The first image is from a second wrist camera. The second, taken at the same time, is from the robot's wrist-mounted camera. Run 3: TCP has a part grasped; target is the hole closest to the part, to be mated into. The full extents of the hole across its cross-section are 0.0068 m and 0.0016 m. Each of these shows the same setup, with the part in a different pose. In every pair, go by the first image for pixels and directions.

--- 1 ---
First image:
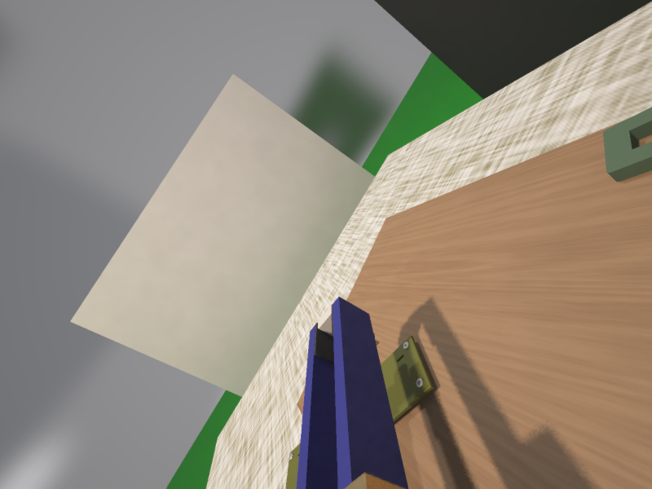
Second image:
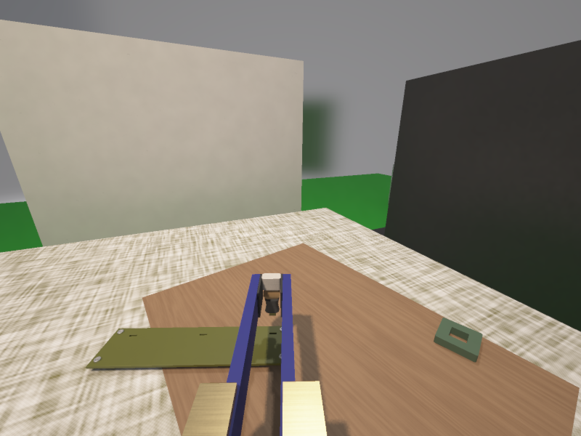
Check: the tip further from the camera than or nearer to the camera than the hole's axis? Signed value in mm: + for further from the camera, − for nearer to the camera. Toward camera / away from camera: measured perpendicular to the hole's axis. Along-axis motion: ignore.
0.0

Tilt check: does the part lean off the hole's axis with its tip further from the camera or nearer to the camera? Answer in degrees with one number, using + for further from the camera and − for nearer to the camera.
0
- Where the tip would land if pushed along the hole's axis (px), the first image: (400, 358)

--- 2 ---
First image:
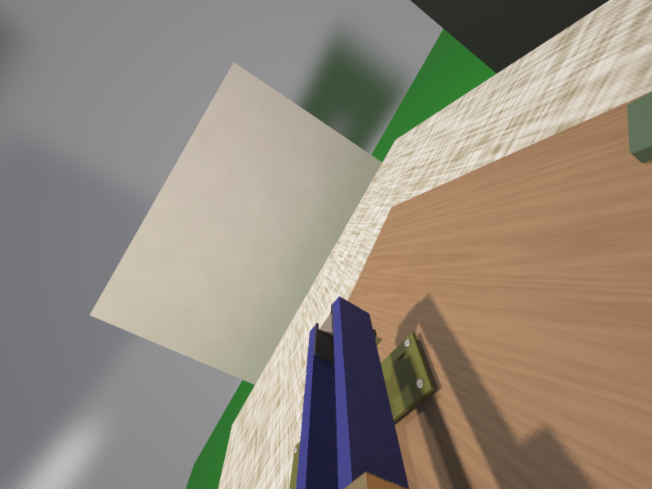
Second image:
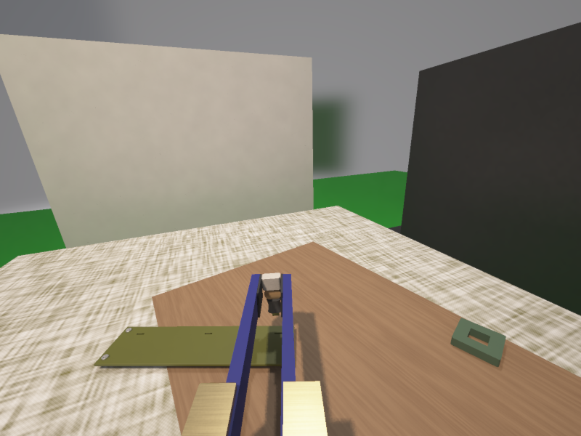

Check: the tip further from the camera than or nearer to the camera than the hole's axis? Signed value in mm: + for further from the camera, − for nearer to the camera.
4.5

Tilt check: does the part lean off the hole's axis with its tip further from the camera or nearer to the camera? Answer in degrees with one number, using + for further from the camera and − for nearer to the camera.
-2
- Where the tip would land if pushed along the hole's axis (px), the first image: (398, 352)

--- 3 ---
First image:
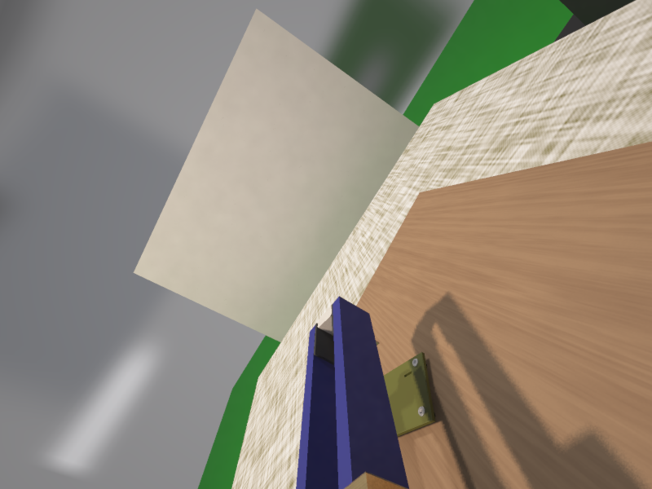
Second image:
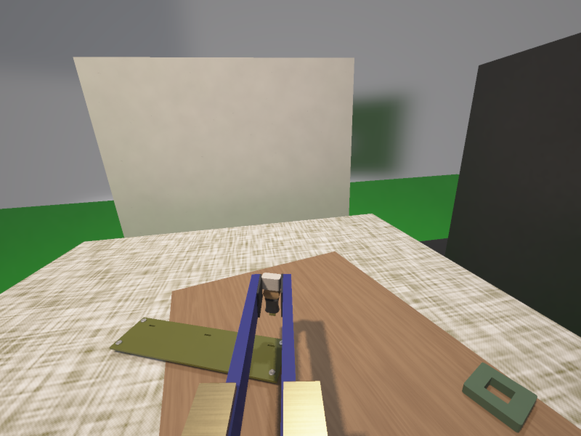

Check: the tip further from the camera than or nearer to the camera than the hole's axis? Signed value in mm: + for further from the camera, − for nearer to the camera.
6.2

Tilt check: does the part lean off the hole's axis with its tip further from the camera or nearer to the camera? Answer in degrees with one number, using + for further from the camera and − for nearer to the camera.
2
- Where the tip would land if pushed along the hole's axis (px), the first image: (406, 360)

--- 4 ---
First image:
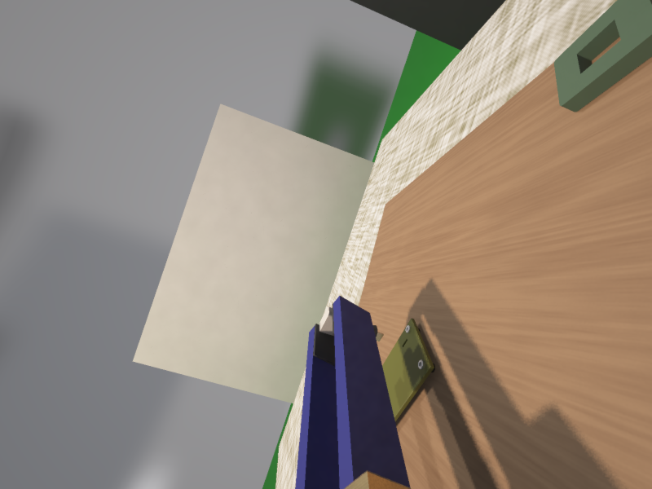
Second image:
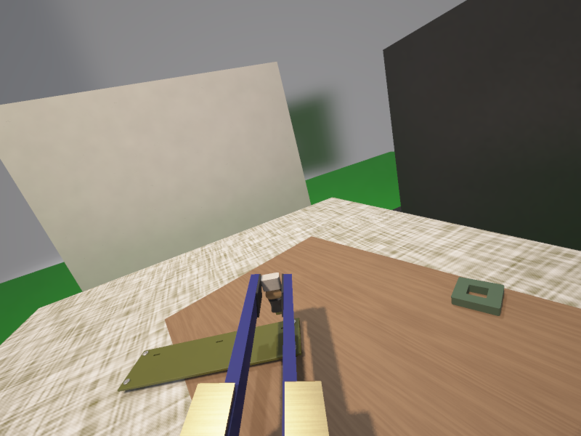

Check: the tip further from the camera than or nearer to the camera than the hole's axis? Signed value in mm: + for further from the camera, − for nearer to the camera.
-1.1

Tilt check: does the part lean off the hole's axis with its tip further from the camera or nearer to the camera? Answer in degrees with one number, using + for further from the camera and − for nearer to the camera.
4
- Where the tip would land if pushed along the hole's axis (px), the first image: (405, 344)

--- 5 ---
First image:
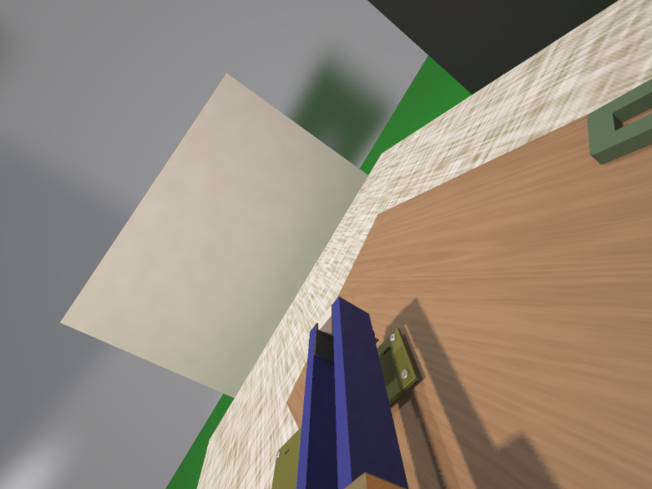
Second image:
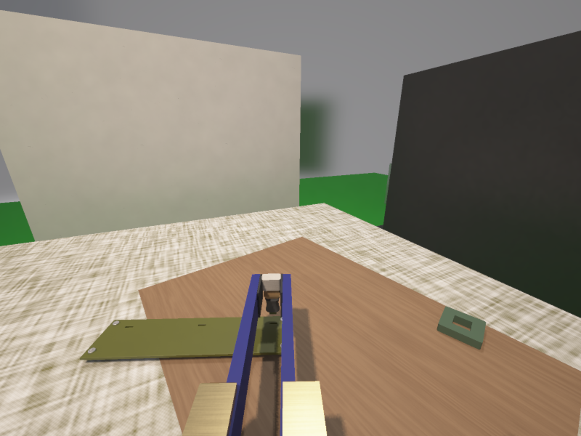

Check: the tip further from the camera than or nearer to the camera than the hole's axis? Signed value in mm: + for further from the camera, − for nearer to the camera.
2.9

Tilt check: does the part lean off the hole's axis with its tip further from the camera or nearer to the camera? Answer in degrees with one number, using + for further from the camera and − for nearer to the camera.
3
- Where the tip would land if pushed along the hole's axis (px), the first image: (385, 347)
